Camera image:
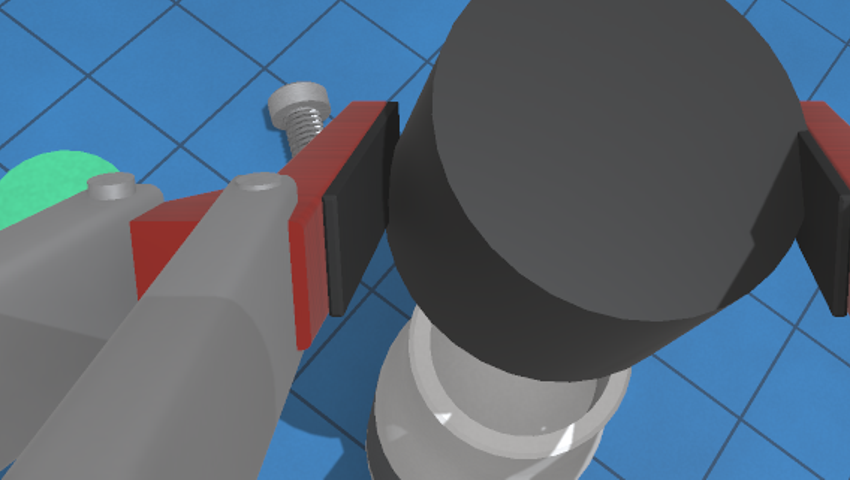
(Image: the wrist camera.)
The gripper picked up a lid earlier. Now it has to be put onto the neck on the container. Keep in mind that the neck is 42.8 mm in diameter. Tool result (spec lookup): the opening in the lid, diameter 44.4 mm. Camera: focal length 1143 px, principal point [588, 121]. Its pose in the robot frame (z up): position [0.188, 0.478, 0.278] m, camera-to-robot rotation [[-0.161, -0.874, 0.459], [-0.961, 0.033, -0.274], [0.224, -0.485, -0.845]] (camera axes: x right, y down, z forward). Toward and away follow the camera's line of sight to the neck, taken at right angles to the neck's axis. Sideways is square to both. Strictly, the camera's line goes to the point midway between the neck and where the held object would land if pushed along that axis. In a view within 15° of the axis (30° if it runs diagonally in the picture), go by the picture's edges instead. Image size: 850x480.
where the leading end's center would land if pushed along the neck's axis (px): [492, 340]

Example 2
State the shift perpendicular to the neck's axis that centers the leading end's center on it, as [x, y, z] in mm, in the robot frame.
[-1.0, -5.9, 0.0]

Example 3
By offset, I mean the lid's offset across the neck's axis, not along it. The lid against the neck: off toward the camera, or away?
toward the camera

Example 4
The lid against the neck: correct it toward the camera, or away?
away
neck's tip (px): [523, 342]

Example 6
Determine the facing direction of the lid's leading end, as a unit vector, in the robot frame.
[0.08, 0.10, -0.99]
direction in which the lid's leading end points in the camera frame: [-0.33, 0.41, 0.85]
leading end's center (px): [552, 213]

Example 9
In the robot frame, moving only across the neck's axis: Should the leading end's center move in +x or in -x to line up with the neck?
-x
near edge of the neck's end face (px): [474, 440]
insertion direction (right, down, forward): [-0.22, 0.49, 0.85]
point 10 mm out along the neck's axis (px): [533, 324]

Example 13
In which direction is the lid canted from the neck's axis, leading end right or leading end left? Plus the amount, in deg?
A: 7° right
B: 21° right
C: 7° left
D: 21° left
C

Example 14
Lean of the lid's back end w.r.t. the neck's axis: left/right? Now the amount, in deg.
right, 7°
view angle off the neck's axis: 21°
